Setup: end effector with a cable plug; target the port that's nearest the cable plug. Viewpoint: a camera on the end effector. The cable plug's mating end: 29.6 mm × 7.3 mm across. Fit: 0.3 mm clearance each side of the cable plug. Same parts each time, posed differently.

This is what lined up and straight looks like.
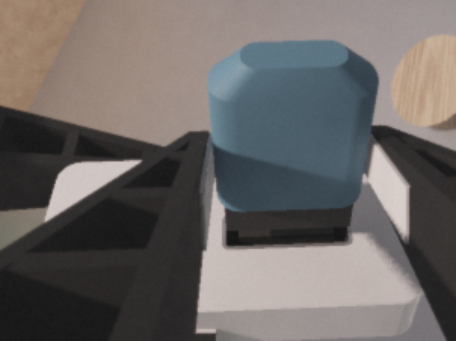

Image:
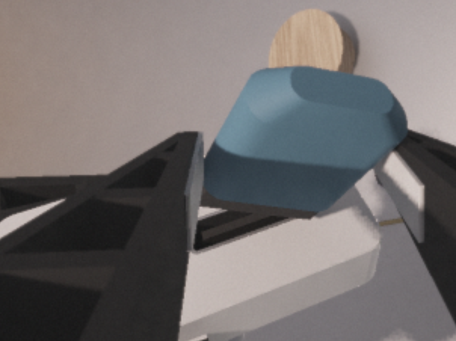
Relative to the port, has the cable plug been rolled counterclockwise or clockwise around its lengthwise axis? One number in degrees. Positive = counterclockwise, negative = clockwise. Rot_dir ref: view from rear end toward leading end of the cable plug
-19
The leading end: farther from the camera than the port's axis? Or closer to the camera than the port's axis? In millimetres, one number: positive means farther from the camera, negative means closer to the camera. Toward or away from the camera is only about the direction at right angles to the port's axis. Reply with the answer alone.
0.8
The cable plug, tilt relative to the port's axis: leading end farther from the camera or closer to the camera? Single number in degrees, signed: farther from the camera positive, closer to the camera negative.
13
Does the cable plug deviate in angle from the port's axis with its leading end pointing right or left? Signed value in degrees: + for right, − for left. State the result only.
-18

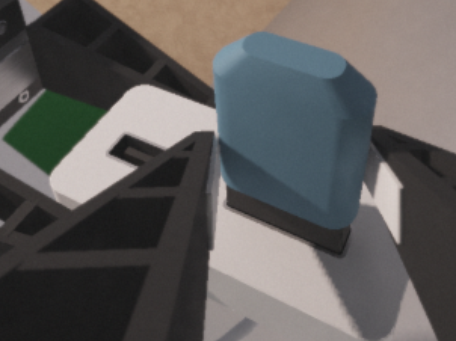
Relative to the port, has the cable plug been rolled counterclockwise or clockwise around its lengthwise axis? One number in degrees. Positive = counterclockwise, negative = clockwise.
0
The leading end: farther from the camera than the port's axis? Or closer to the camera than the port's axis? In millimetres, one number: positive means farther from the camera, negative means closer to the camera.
0.0
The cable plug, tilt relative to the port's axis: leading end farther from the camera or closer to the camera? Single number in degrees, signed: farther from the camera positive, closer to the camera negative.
0
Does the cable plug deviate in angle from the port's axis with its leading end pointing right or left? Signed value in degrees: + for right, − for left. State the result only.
0
